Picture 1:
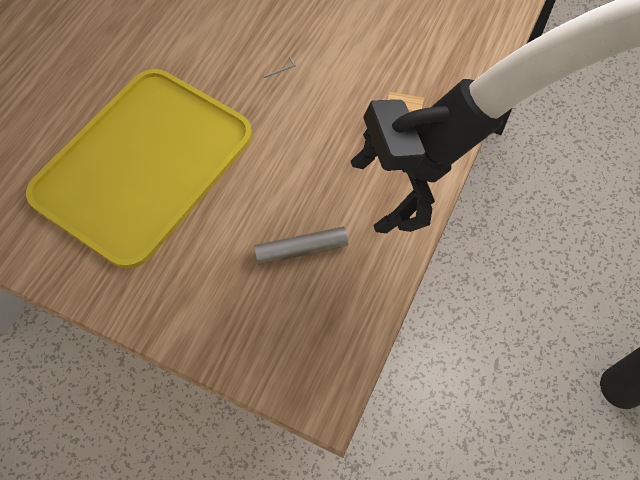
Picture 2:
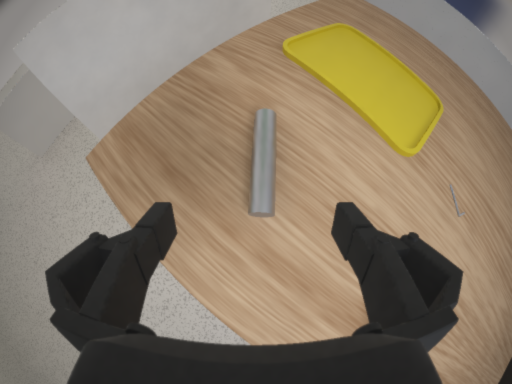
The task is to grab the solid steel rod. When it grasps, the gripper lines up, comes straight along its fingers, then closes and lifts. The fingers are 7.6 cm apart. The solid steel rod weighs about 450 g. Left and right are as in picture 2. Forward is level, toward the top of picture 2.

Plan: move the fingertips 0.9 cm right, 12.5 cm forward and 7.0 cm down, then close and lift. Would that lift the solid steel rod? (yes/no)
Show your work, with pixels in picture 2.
Open fingertips: [225, 105] and [300, 106]
Their height above the table: 4.3 cm
Way in: clear.
Between the pads: nothing. They close 1.7 cm short of it.
Answer: no

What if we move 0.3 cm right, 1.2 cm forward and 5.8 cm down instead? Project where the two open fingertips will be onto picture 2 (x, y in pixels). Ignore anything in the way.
[207, 216] and [308, 216]

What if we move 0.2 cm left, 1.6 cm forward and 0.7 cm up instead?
[169, 183] and [331, 183]

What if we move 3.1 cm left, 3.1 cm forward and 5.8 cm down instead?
[168, 191] and [263, 192]

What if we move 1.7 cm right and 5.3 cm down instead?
[225, 232] and [329, 230]

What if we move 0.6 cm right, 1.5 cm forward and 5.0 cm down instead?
[208, 211] and [314, 210]

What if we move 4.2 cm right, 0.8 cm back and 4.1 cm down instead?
[260, 242] and [367, 237]

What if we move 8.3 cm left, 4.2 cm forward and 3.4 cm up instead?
[45, 127] and [148, 104]

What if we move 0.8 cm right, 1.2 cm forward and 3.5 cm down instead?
[207, 209] and [325, 209]
